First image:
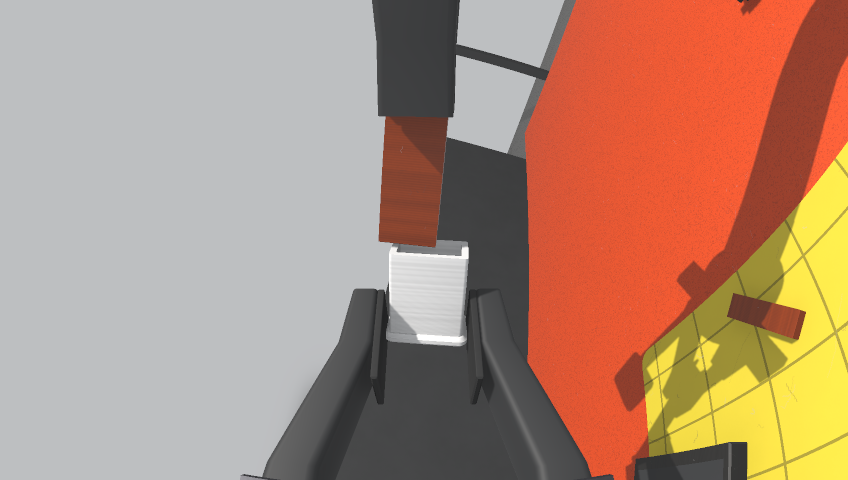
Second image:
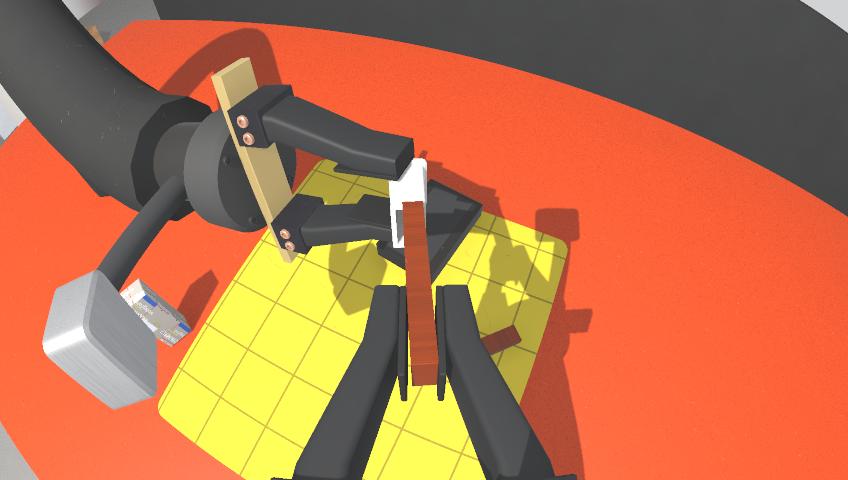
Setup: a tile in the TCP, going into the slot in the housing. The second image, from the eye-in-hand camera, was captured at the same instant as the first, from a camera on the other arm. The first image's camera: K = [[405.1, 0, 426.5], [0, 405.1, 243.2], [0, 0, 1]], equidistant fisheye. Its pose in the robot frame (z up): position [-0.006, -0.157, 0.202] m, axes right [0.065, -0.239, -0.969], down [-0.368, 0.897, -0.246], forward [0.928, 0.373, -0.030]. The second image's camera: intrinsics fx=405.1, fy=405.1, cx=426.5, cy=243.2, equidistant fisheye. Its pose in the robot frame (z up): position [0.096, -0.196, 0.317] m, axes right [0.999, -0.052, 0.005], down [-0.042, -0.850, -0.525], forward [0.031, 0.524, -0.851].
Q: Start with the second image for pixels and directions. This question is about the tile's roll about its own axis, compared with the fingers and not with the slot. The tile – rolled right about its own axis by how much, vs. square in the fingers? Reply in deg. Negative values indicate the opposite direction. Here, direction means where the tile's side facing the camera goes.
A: 0
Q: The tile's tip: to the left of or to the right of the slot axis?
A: right
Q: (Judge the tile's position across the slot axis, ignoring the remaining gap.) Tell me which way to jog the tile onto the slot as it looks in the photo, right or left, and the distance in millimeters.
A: Left, 1.5 millimeters
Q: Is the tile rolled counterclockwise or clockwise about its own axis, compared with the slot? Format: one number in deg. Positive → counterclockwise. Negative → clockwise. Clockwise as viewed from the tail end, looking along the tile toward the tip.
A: 0
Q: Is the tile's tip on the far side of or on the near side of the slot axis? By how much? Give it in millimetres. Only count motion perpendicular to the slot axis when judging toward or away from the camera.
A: near side, 6.0 mm
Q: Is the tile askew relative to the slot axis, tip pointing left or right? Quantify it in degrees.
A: left, 2°
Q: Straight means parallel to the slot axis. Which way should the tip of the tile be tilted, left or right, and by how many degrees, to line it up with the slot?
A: Right, 2 degrees
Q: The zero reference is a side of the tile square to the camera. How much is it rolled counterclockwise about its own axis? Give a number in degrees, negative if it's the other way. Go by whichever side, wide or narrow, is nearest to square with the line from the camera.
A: -2
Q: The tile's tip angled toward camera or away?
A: toward
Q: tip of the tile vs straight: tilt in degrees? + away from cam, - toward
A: -3°
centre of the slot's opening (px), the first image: (430, 247)
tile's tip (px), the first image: (408, 240)
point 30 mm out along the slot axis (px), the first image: (434, 134)
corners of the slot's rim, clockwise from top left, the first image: (400, 239), (461, 243), (461, 256), (396, 252)
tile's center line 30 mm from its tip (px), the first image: (416, 128)
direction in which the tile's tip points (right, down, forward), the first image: [-0.08, 0.93, 0.35]
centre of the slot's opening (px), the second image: (408, 227)
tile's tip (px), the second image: (412, 217)
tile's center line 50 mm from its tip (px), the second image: (422, 351)
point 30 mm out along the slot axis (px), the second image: (410, 296)
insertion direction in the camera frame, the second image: [-0.05, -0.72, 0.69]
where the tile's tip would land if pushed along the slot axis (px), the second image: (412, 214)
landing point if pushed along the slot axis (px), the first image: (408, 244)
